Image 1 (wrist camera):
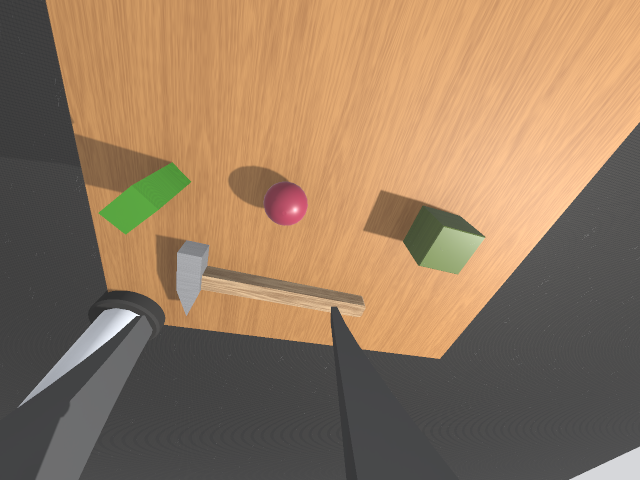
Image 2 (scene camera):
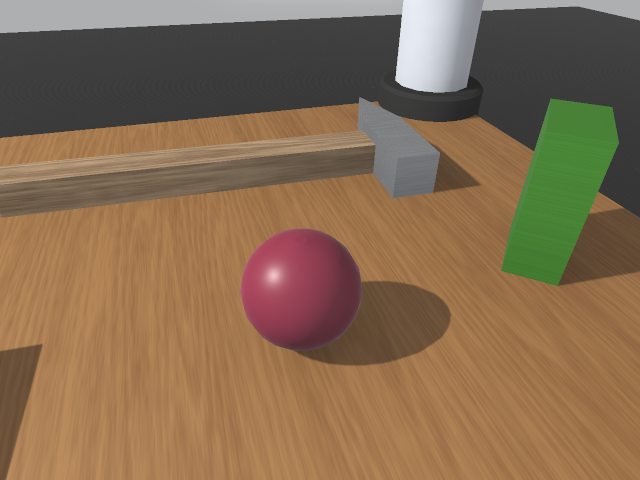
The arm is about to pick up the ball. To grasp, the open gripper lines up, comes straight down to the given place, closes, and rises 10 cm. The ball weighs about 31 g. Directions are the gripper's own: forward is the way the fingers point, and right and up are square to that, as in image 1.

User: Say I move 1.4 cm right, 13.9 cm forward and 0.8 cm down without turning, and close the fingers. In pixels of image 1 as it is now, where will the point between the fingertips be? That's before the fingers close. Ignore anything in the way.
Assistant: [285, 215]

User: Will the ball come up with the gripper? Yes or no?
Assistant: No

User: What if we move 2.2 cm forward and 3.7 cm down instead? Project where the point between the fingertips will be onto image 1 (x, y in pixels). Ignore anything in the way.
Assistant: [257, 329]

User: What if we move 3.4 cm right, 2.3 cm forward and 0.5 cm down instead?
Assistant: [306, 291]

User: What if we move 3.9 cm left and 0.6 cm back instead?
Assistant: [158, 330]

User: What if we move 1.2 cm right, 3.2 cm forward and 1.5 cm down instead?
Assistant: [274, 294]

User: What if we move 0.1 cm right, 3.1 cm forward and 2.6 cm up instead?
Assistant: [246, 244]

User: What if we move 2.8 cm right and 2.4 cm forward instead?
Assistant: [295, 284]

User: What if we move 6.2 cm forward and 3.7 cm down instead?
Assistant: [265, 289]

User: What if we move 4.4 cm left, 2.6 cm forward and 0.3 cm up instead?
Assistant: [175, 284]
